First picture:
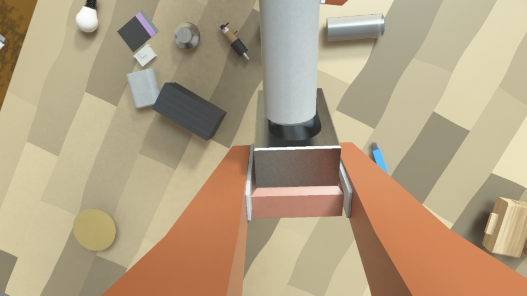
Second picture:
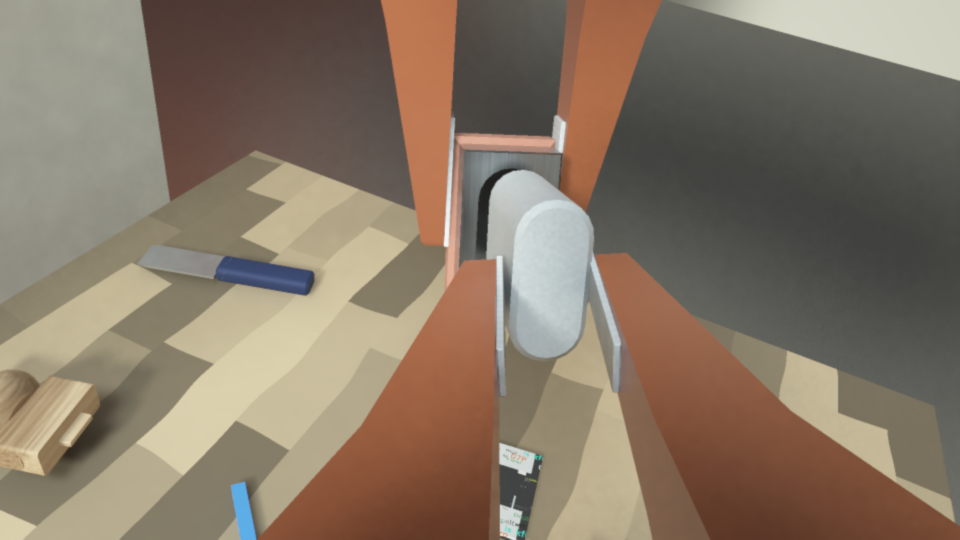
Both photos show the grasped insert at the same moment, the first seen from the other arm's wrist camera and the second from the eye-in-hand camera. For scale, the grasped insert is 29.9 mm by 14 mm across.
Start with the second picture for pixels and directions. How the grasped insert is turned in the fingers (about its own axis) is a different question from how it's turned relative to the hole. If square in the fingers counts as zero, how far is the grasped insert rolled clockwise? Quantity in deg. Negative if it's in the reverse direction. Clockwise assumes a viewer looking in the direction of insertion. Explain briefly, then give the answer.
Across its leading end, its midline runs from (492, 235) to (543, 236)
Square in the fingers, that would run from (492, 237) to (543, 233)
So it's rolled about 6° clockwise
Final answer: +6

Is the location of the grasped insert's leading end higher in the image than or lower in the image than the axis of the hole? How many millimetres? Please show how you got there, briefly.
Leading end at (517, 235), hole at (508, 234)
Gap along the axis ≈ 4.1 mm
Pushed straight in, it lands at (514, 231)
Its miss has a component of 3.3 px up in the image
Scale that way ≈ 4.22 px/mm
Offset = 3.3 / 4.22 = 0.8 mm
Final answer: Higher, 0.8 mm

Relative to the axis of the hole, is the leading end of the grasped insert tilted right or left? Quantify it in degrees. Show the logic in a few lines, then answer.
Leading end at (517, 235)
30 mm back along its center line: (545, 275)
If it were straight, that would be at (545, 275)
The difference has a component of 0.0 px left
At about 5.38 px/mm, that's 0.0 / 5.38 = 0.0 mm
Its tail end leans asin(0.0 / 30) = 0° that way
Final answer: 0 degrees

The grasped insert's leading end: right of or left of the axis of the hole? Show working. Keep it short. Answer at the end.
Leading end at (517, 235), hole at (508, 234)
Gap along the axis ≈ 4.1 mm
Pushed straight in, it lands at (514, 231)
Its miss has a component of 6.2 px right
Scale that way ≈ 4.29 px/mm
Offset = 6.2 / 4.29 = 1.4 mm
Final answer: Right
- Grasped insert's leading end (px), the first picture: (288, 102)
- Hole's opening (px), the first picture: (293, 114)
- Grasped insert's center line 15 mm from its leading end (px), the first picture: (288, 52)
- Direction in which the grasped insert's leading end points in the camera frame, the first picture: [0.04, 0.85, 0.53]
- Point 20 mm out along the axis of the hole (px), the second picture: (523, 258)
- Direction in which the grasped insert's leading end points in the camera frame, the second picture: [-0.12, -0.29, 0.95]
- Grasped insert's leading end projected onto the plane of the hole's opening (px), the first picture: (288, 115)
